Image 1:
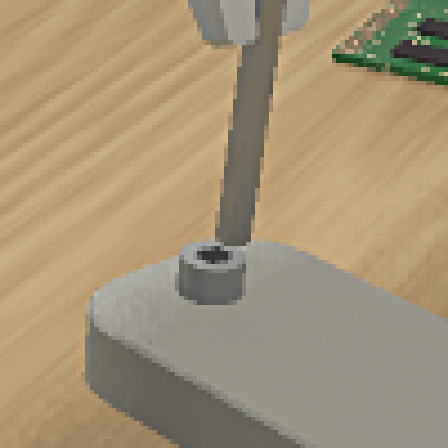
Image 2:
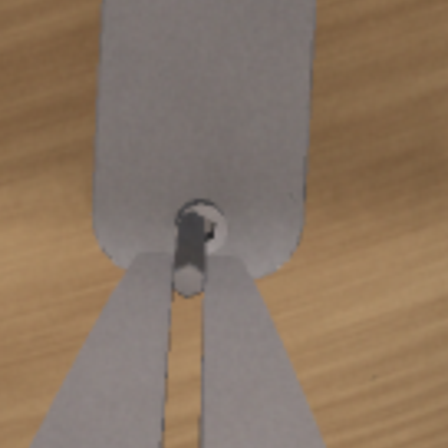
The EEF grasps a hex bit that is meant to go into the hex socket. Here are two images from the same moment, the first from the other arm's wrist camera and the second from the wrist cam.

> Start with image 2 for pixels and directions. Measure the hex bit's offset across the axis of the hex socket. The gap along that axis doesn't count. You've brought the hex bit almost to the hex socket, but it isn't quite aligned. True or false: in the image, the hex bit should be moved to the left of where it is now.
False
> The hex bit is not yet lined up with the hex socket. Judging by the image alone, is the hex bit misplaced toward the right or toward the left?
Toward the left
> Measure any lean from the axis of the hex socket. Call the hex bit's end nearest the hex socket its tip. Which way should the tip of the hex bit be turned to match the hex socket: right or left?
Left
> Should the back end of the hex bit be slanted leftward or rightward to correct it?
It should be slanted rightward.
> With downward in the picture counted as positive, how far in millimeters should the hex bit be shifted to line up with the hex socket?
+2 mm
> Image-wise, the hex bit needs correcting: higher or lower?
Lower
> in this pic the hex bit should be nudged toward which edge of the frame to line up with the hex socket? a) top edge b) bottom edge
b
